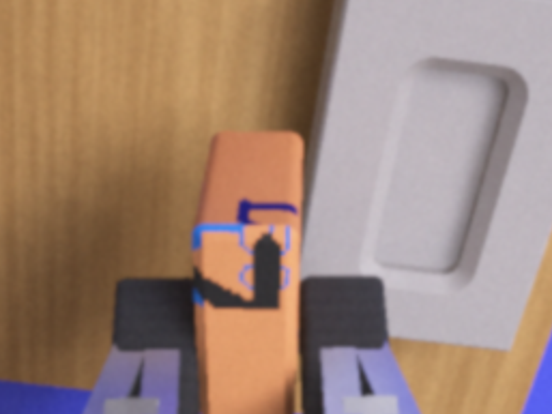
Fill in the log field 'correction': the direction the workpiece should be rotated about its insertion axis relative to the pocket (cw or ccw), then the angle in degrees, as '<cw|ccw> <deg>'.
cw 8

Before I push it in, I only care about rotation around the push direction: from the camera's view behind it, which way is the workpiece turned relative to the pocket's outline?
Counterclockwise

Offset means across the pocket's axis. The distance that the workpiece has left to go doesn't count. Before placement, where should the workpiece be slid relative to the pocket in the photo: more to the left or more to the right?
It should be slid more to the right.

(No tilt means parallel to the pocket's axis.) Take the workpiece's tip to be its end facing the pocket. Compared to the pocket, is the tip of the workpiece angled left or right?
Right.

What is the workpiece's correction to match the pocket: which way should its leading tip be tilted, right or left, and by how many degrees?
Left, 2 degrees
